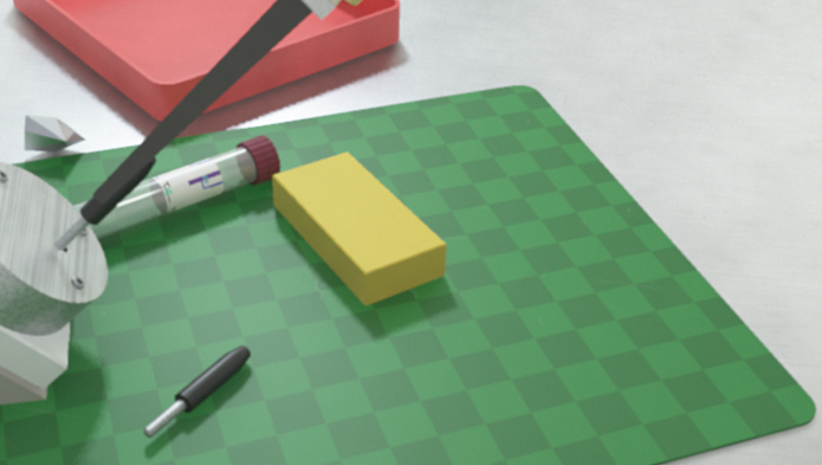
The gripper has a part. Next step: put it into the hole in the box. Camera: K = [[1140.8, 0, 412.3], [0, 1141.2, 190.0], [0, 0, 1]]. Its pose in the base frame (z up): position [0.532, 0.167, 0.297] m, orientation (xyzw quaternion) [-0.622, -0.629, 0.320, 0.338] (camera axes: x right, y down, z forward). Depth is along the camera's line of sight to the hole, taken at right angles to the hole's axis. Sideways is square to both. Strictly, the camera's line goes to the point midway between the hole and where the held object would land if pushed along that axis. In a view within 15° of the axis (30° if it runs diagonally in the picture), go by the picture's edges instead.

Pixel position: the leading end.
[57, 247]
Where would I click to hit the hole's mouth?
[63, 247]
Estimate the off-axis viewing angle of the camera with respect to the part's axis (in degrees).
57
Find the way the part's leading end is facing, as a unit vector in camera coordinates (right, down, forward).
[-0.72, 0.62, 0.31]
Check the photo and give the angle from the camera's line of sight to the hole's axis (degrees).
61
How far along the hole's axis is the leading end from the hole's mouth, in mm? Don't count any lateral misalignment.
2.1 mm
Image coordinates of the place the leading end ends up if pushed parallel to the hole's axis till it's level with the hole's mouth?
[54, 250]
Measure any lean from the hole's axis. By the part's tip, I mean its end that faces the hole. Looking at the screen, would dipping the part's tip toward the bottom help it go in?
No
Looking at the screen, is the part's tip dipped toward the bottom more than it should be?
Yes
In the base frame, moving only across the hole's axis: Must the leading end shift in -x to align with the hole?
Yes
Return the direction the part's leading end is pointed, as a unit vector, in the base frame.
[0.10, -0.70, -0.71]
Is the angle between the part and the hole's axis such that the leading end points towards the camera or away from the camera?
Away
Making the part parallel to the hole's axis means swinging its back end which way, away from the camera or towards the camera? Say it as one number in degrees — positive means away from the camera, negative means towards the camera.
3
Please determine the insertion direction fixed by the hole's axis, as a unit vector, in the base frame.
[0.14, -0.73, -0.67]
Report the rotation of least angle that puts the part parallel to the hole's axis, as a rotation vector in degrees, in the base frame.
[-3, -2, 2]
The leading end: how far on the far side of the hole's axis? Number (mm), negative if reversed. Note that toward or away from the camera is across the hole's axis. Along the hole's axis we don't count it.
-6.2
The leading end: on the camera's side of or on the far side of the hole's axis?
Camera's side
